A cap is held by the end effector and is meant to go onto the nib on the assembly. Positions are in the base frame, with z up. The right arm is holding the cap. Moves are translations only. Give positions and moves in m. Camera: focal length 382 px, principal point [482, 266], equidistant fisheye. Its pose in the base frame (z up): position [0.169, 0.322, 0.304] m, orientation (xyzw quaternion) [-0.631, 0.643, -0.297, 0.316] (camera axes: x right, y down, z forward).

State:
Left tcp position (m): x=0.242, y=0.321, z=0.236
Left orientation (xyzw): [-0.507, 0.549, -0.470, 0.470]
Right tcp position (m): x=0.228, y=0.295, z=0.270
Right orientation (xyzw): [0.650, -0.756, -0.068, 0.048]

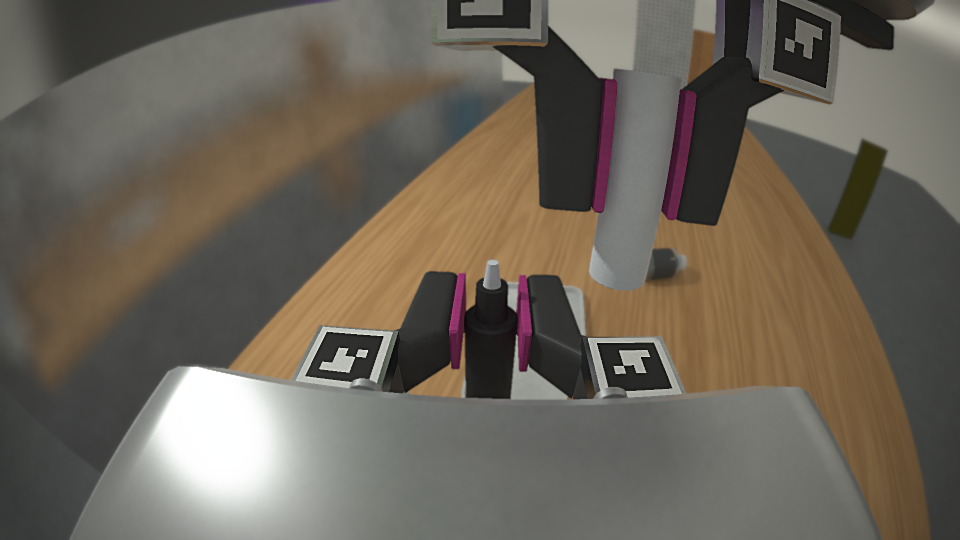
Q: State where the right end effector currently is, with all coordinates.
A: x=0.228, y=0.295, z=0.270
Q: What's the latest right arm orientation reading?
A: [0.650, -0.756, -0.068, 0.048]
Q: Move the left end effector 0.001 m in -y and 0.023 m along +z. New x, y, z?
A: x=0.242, y=0.320, z=0.259
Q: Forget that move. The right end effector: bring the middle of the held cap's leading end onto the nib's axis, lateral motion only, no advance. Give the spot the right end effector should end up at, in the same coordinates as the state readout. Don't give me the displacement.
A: x=0.242, y=0.319, z=0.269
